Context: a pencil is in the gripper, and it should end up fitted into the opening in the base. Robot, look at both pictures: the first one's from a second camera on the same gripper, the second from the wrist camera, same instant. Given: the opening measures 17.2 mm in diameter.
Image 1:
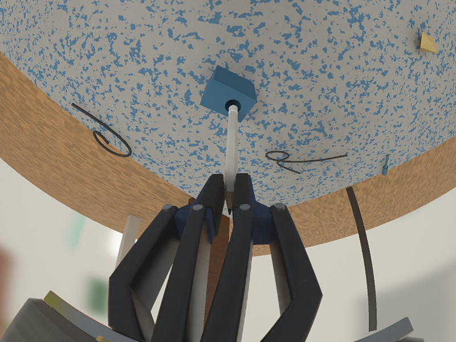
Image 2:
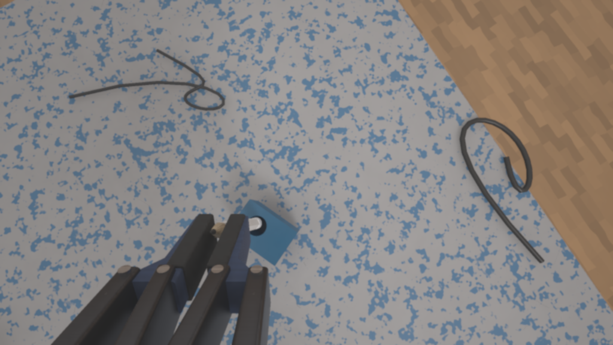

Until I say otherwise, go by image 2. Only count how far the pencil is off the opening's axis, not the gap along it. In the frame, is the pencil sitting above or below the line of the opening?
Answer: Above
